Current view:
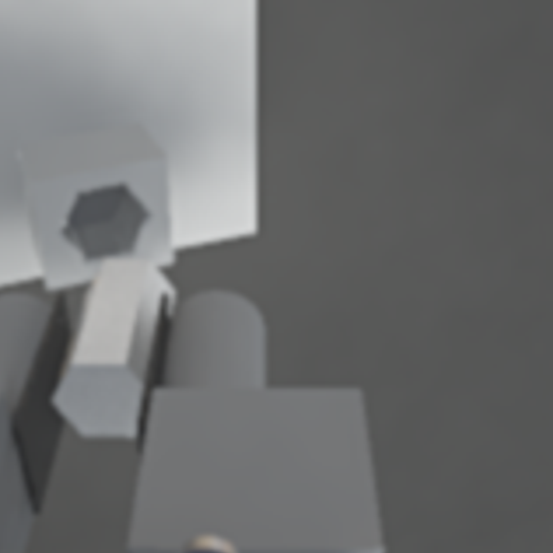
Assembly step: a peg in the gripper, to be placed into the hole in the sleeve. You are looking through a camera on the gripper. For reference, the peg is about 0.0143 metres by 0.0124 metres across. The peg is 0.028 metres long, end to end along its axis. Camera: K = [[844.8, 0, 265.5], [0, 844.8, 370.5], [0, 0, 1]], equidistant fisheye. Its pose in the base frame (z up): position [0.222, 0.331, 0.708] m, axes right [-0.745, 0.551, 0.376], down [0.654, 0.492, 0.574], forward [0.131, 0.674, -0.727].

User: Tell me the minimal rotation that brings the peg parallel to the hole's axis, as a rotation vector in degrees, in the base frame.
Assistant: [-14, -17, 0]
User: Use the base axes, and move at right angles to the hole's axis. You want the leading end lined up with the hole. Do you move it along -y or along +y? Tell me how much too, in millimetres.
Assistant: -y, 5.4 mm
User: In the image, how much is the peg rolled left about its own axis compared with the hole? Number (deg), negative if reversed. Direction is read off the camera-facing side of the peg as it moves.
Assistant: 0
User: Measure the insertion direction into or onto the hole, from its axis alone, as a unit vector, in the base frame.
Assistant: [0.00, 0.00, -1.00]
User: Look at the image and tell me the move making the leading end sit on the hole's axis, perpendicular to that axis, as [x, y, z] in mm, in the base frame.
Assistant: [-3.3, -5.4, 0.0]
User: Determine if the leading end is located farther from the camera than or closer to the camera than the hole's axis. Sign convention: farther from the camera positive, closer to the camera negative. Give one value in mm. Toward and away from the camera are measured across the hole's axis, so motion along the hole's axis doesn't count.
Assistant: +6.2
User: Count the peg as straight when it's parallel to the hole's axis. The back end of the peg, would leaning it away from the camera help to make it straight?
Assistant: Yes
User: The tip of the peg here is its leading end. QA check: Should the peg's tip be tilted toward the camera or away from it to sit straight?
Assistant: The tip should be tilted 9° toward the camera.
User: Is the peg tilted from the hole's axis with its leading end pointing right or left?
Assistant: Right
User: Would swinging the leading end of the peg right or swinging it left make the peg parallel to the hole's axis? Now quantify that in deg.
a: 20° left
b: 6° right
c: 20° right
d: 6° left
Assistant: a
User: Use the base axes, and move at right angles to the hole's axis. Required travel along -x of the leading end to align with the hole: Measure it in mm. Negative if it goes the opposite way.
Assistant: +3.3
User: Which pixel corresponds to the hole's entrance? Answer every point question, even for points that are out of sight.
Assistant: (105, 224)
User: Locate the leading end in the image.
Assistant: (130, 292)
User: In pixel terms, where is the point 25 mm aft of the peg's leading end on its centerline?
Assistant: (106, 387)
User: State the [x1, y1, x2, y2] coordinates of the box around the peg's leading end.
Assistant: [89, 258, 172, 324]
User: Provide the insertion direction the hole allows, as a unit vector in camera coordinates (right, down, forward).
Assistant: [-0.38, -0.57, 0.73]
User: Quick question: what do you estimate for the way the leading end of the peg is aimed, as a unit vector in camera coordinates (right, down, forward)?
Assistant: [0.00, -0.60, 0.80]
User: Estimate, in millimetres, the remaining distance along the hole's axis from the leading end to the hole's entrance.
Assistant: 12.6 mm
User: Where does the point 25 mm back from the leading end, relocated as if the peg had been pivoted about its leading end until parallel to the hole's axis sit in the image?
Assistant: (176, 383)
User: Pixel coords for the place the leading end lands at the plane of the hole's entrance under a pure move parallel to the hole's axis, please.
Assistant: (112, 255)
